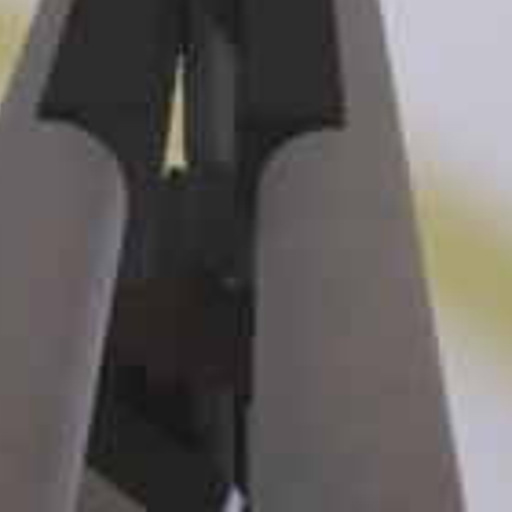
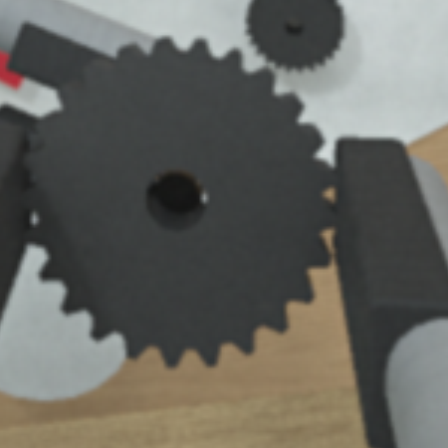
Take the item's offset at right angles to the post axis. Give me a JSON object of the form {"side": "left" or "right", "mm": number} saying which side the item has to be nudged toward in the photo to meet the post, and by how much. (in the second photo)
{"side": "left", "mm": 1}
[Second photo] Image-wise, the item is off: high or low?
High
